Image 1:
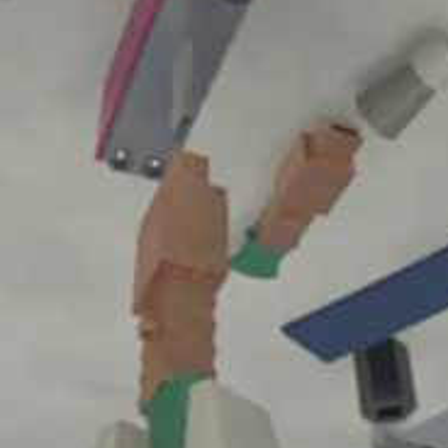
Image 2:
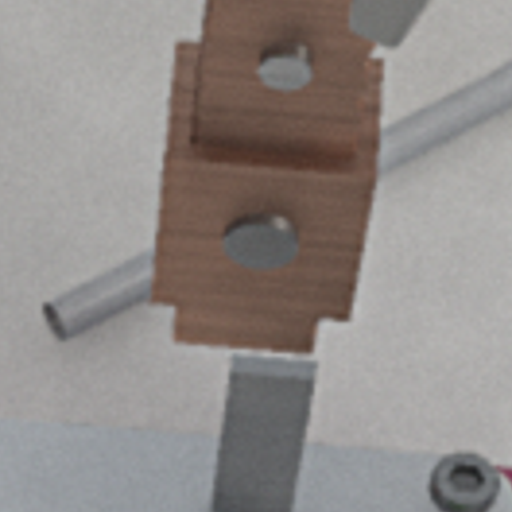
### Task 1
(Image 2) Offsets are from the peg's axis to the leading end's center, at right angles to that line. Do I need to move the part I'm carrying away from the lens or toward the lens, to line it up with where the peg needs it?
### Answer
I need to move it away from the lens.

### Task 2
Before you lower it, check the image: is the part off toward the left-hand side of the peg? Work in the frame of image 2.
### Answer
Yes
